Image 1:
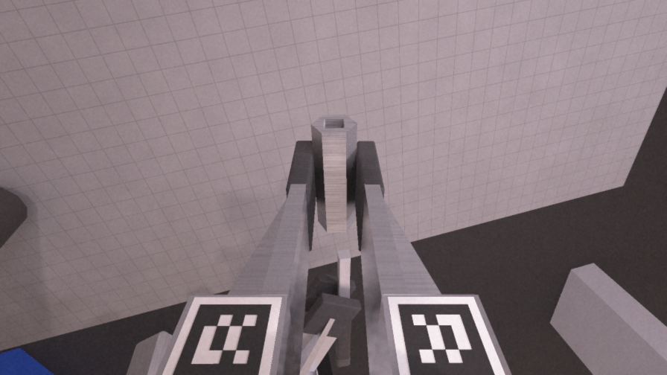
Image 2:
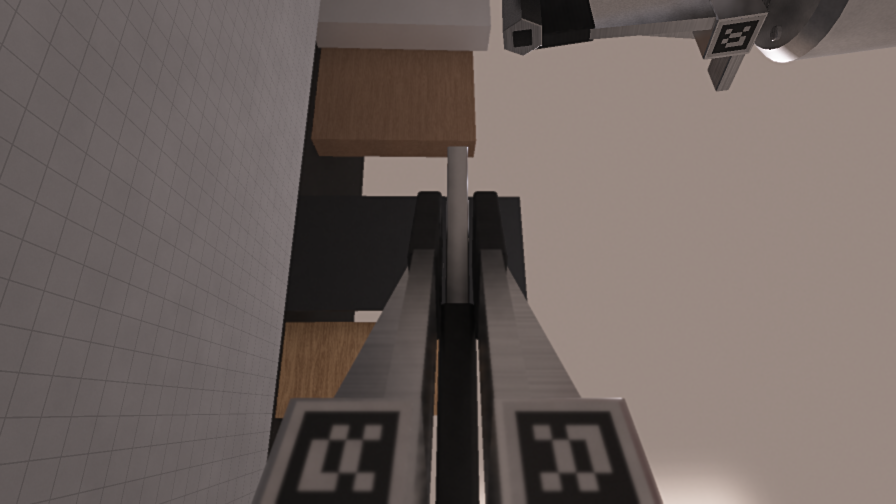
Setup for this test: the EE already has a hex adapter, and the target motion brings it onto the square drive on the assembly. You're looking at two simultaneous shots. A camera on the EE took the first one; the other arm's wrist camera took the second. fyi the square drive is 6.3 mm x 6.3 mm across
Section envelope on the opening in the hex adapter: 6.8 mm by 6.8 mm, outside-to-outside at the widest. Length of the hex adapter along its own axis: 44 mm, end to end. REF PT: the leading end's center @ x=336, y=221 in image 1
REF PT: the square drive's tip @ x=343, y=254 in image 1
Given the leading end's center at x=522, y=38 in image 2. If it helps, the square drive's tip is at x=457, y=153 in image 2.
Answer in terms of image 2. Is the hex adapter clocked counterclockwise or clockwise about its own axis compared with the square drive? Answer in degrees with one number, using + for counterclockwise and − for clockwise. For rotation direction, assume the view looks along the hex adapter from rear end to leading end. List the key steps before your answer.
Across its leading end, its midline runs from x=503, y=40 to x=542, y=36
Matched to the square drive, that would run from x=503, y=38 to x=541, y=38
So it's rolled about 9° clockwise
Final answer: -9
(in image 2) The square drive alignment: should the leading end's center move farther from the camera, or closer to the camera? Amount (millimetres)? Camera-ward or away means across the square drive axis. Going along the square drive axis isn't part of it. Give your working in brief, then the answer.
Image 2: leading end at x=522, y=38, square drive at x=457, y=153
Image 1: leading end at x=336, y=221, square drive at x=343, y=254
Let g be the gap along the axis, d the offset away from image 2's camera, and s the offset to the right in image 2
s ≈ 23.6 mm
In image 2 it looks 39.6 mm out along the axis: 0.77 g - 0.63 d + 0.07 s = 39.6
In image 1 it looks -3.1 mm across the axis (right is positive): 1.0 d + 0.09 s = -3.1
Solving: g = 45.0 mm, d = -5.2 mm
Final answer: 5.2 mm farther
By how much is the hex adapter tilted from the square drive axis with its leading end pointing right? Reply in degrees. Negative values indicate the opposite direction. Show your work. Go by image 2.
Leading end at x=522, y=38
20 mm back along its center line: x=520, y=1
If it were straight, that would be at x=518, y=2
The difference has a component of 1.7 px right
At about 2.72 px/mm, that's 1.7 / 2.72 = 0.6 mm
Its rear end leans asin(0.6 / 20) = 2° that way, so its leading end points left
Final answer: -2
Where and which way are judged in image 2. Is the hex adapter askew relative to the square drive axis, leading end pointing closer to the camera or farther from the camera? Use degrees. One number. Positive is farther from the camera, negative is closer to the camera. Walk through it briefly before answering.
Leading end at x=522, y=38
20 mm back along its center line: x=520, y=1
If it were straight, that would be at x=518, y=2
The difference has a component of 1.0 px closer to the camera
At about 2.53 px/mm, that's 1.0 / 2.53 = 0.4 mm
Its rear end leans asin(0.4 / 20) = 1° that way, so its leading end points farther from the camera
Final answer: 1
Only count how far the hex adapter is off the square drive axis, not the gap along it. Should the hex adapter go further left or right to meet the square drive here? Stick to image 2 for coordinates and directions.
left
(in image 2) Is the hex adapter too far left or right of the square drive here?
right
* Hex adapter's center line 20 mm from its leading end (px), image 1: x=335, y=182
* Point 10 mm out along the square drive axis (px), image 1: x=344, y=241
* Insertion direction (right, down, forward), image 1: [0.00, 0.82, 0.57]
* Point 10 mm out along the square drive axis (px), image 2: x=457, y=129
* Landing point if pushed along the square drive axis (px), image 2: x=532, y=136
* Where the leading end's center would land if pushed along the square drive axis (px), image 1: x=337, y=290
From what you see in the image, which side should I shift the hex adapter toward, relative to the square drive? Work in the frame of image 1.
The right
